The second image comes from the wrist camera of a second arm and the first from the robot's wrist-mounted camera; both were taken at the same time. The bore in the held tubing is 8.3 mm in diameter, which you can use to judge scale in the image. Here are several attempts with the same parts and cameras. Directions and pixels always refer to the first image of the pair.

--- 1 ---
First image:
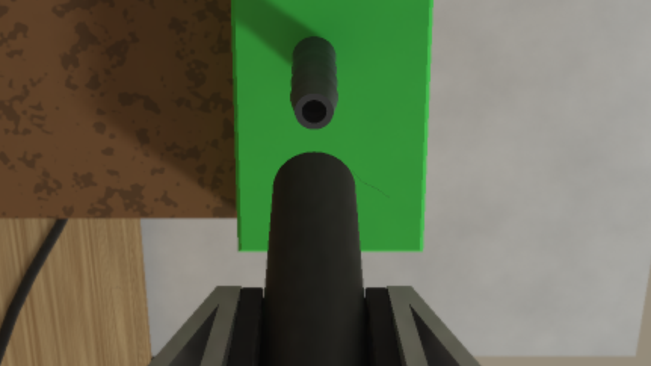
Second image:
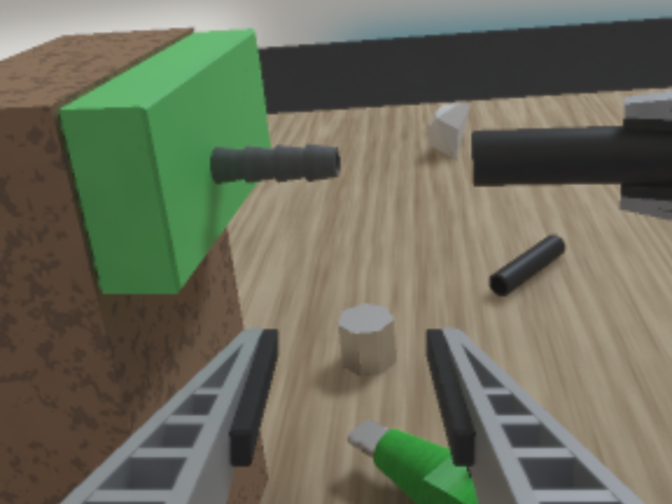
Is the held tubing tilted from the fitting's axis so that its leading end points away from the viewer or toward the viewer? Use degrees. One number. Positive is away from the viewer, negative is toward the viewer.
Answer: 0
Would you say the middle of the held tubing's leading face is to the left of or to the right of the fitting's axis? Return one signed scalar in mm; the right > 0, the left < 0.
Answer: 0
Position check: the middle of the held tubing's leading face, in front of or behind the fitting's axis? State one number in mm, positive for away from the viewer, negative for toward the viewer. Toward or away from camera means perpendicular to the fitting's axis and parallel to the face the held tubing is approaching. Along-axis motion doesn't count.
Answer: 0
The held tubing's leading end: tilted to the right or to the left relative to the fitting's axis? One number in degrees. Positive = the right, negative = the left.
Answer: 0

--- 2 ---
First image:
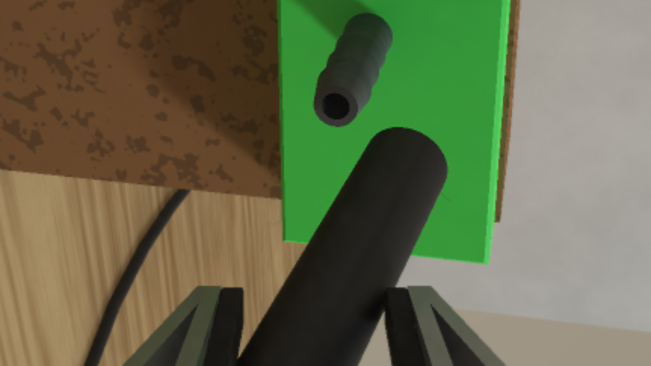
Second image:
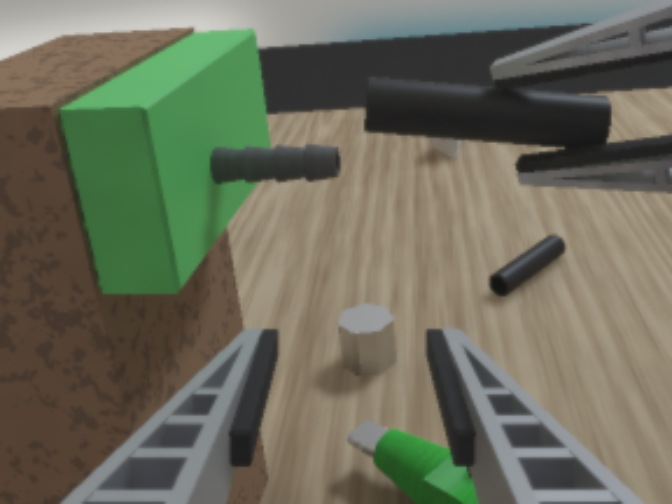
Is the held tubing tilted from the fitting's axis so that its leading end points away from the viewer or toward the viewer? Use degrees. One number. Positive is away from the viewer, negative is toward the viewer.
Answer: -9
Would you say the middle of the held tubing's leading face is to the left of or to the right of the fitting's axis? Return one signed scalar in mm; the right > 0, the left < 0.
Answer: 11
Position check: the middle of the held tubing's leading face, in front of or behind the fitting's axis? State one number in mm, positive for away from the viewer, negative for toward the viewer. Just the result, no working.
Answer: 1
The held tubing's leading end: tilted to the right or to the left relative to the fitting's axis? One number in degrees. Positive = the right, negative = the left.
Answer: 7

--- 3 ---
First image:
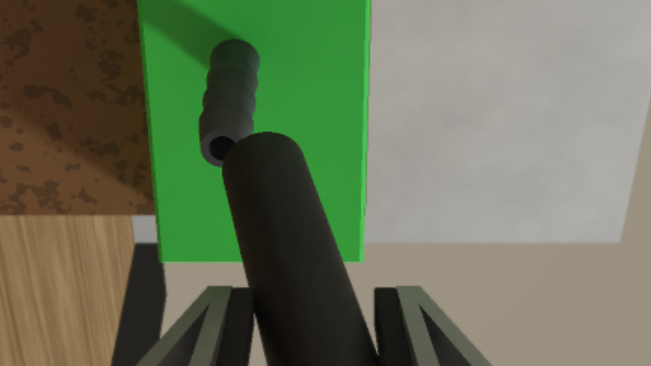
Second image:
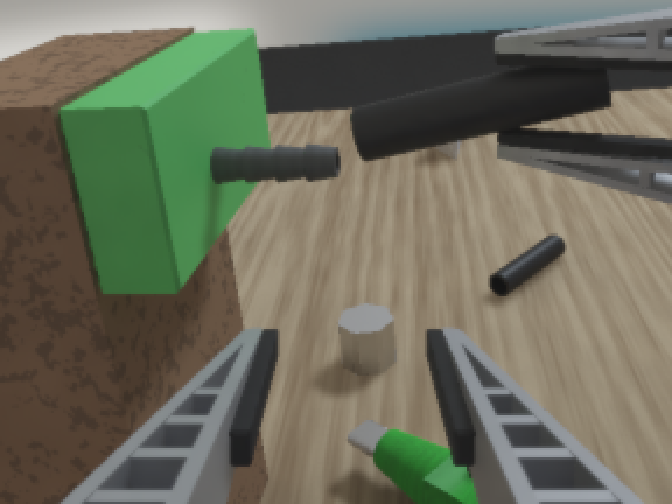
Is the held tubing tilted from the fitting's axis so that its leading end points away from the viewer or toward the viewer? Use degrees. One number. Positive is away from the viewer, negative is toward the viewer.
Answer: 2
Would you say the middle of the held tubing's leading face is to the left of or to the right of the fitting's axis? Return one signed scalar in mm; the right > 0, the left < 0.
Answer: 6
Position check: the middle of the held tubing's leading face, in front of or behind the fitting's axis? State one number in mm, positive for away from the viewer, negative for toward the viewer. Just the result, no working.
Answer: -1
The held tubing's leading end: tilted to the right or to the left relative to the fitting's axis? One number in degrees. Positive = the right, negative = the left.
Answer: -11

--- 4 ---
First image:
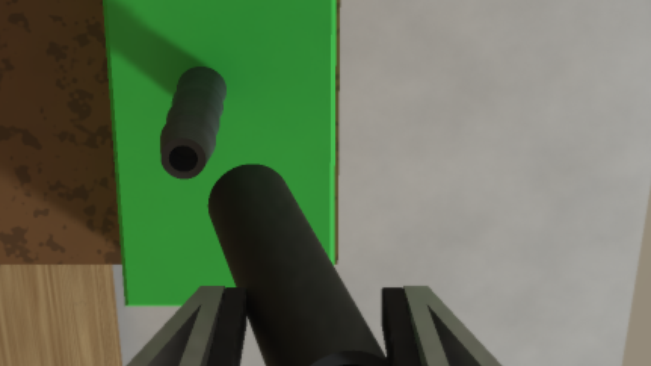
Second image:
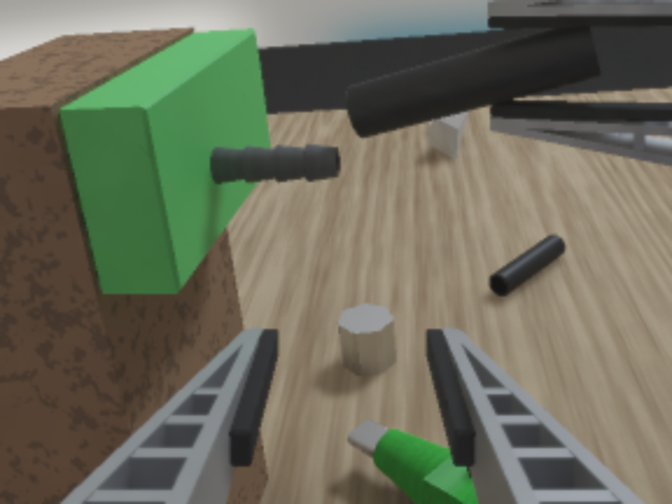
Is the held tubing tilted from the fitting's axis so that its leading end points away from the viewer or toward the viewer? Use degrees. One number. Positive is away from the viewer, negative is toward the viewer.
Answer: 6
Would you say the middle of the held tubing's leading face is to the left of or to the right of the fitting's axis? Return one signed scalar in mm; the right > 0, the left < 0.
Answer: 10
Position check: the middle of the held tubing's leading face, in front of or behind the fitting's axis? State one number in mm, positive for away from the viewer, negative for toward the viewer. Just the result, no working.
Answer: 3
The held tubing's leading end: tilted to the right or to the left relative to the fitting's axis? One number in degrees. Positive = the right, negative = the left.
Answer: -13

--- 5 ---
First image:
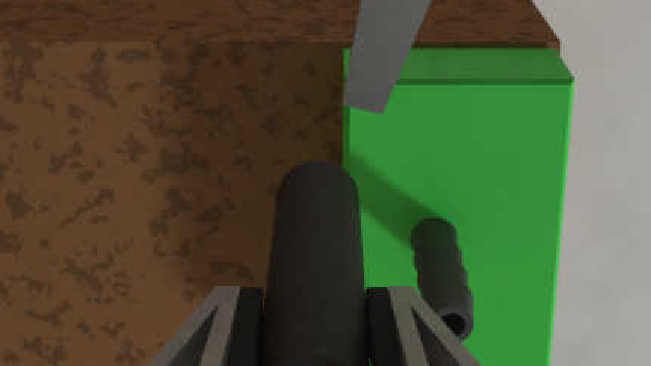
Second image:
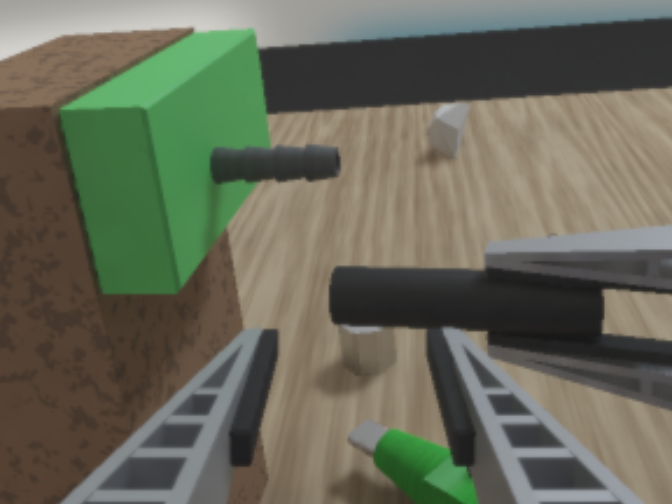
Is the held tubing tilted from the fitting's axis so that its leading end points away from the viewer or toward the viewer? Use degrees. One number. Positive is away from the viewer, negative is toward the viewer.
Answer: 2
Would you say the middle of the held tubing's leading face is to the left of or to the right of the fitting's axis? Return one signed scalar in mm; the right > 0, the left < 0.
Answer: -16
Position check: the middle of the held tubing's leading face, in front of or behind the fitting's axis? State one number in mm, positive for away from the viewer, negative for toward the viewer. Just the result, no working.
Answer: -23
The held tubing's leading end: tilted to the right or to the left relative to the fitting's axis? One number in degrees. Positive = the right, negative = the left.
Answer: 0

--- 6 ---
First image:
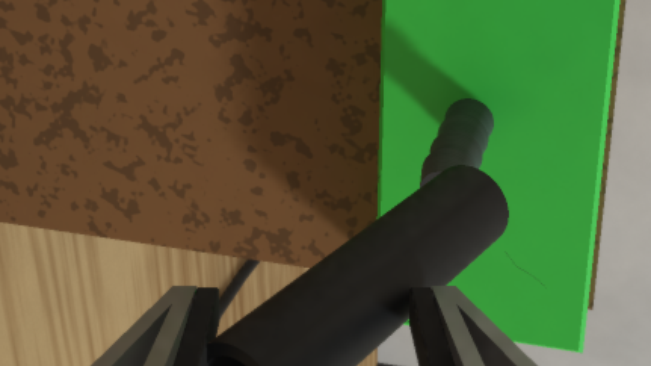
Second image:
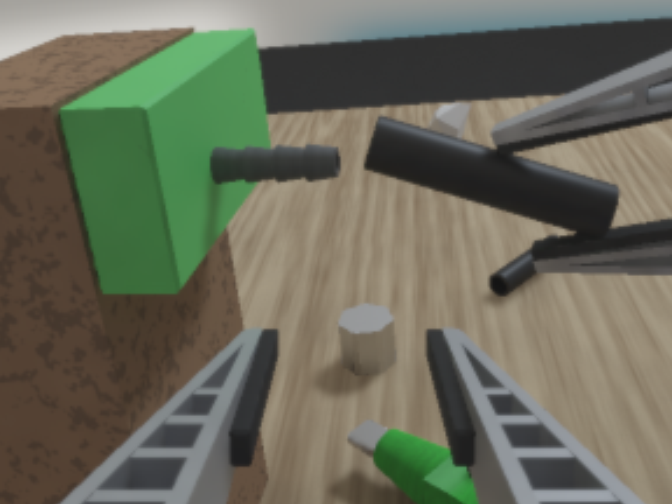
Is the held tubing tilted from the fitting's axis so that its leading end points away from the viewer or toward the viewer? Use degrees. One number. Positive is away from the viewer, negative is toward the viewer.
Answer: -6
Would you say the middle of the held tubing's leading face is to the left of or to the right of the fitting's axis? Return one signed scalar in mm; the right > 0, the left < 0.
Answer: 4
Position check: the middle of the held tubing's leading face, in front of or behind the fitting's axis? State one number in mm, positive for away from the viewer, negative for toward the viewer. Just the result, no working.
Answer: -4
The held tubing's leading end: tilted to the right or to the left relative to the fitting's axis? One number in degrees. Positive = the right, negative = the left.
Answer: 19
